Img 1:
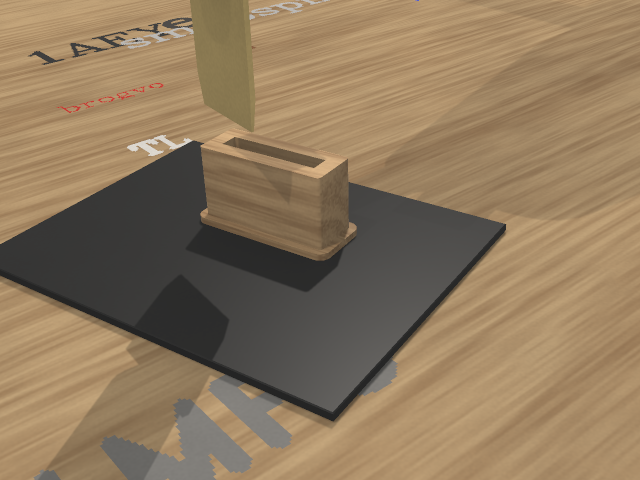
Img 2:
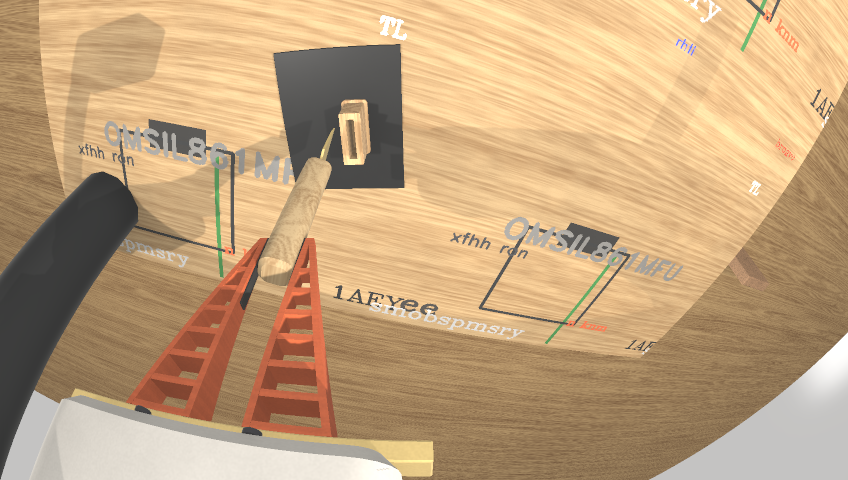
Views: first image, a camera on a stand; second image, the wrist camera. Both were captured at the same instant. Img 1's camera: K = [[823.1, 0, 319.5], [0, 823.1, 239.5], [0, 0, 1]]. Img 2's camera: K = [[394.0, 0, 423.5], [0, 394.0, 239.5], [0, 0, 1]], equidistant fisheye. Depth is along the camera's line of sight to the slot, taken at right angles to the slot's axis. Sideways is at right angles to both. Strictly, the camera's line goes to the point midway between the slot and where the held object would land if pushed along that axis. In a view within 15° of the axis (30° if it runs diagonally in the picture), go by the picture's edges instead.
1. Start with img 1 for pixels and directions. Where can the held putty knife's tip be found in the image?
(228, 117)
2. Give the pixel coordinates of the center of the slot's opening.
(272, 151)
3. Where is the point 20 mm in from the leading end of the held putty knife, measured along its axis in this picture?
(220, 32)
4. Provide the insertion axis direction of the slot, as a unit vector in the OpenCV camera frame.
[0.03, 0.86, 0.51]
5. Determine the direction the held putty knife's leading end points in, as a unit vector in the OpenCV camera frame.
[0.03, 0.86, 0.51]
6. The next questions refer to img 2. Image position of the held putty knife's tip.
(329, 143)
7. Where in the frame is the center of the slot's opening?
(351, 139)
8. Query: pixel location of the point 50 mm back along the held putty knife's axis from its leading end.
(310, 186)
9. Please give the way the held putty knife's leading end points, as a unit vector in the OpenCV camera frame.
[0.00, -0.64, 0.77]
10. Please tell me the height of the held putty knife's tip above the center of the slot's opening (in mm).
12 mm
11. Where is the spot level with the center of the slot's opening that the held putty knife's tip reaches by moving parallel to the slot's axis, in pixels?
(333, 135)
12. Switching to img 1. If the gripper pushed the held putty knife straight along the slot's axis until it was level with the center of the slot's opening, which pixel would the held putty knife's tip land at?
(232, 165)
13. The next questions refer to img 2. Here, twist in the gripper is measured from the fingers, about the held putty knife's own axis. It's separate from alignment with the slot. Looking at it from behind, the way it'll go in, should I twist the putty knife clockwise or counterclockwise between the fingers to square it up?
counterclockwise
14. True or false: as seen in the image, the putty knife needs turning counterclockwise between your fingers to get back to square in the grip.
True
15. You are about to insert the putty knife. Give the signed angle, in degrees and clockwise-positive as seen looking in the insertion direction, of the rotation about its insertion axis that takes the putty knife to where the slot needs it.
-21°
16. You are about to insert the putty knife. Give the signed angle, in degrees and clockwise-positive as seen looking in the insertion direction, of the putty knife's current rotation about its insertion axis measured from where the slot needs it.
+21°
